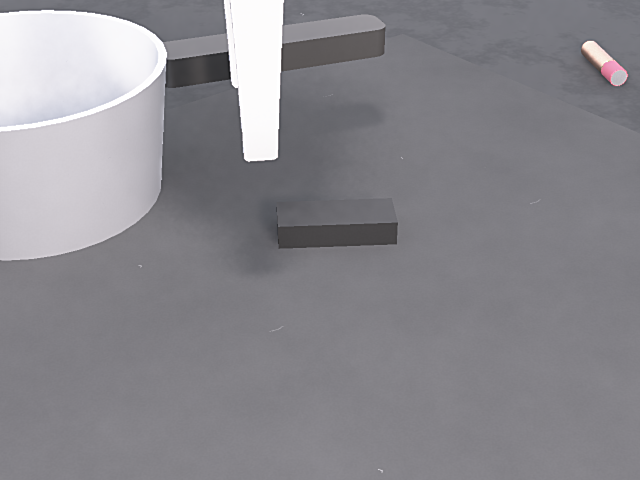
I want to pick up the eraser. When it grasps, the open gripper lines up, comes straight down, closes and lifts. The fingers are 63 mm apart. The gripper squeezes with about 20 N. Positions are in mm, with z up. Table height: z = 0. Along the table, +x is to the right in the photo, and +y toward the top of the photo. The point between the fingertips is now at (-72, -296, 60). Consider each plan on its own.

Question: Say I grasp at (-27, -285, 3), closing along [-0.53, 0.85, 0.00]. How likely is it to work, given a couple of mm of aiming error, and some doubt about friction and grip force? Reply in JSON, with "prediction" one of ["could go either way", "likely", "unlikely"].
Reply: {"prediction": "likely"}

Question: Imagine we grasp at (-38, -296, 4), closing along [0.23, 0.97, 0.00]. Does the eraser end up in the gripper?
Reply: Yes

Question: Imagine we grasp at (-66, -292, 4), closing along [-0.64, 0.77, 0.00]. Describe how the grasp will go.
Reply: It slips out as the fingers close.

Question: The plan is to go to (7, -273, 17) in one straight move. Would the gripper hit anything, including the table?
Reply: No.

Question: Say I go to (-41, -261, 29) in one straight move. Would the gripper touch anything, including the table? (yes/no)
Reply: no

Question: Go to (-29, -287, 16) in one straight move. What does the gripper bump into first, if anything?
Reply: Nothing

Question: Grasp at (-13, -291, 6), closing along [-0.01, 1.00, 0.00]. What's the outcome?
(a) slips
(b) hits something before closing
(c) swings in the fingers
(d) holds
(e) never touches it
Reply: d

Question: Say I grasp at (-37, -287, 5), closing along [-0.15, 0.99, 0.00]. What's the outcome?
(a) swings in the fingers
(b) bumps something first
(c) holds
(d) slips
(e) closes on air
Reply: c

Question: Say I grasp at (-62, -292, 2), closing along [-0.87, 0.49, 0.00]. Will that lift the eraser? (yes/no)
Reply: no

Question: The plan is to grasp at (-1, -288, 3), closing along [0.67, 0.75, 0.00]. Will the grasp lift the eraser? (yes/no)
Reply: no

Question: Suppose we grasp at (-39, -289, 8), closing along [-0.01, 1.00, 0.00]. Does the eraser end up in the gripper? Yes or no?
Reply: Yes

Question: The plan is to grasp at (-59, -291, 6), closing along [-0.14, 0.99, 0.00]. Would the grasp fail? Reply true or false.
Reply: false
